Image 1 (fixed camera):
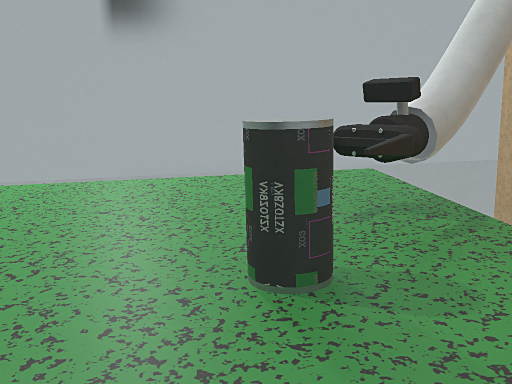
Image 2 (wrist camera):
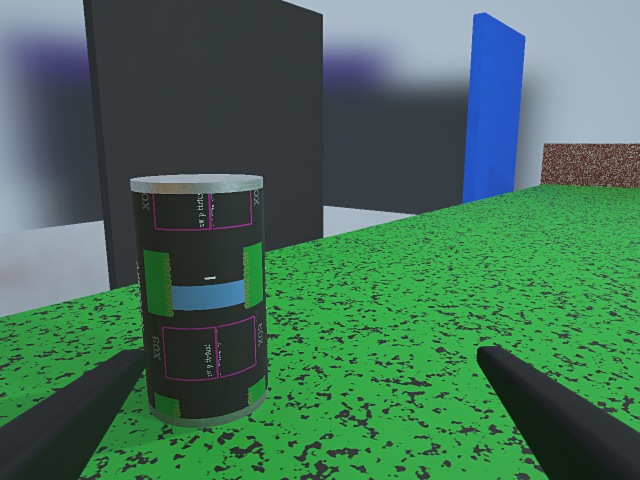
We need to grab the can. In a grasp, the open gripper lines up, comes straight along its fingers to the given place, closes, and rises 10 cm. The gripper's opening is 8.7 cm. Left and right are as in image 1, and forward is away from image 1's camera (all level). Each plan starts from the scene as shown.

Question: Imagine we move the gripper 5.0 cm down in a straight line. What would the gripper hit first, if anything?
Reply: Nothing

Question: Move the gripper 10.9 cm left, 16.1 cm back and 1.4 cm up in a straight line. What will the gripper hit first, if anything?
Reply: The can

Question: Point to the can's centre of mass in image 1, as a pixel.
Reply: (289, 200)

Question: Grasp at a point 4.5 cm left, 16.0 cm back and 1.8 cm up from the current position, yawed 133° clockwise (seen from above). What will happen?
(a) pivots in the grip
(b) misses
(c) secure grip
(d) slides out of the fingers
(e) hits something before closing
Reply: d

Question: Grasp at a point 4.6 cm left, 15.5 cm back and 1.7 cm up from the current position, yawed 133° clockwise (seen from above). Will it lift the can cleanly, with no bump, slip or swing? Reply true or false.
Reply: false

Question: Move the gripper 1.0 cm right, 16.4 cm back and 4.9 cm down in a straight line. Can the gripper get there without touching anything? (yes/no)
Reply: no

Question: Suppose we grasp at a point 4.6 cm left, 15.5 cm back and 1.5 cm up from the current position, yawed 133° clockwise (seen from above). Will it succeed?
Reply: No

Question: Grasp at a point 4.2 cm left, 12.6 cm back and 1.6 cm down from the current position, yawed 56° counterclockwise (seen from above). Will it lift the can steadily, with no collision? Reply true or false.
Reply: true
